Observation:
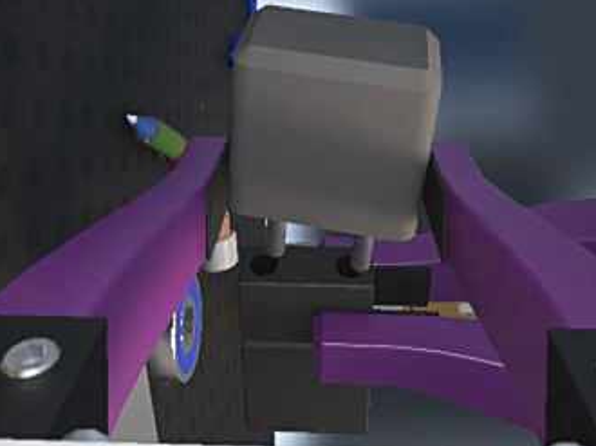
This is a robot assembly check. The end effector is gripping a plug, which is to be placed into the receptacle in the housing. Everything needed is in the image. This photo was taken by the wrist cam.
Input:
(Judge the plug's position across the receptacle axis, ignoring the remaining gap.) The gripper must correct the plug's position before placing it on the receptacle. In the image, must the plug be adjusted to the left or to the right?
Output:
To the left
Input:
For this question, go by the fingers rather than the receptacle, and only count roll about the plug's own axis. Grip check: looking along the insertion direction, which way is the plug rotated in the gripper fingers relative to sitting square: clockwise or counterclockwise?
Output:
Clockwise
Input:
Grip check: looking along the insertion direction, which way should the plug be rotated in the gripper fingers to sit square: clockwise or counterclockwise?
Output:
Counterclockwise
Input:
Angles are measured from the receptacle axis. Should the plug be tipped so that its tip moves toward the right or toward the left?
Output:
Its tip should move toward the right.
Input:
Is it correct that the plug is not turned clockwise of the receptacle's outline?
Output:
No
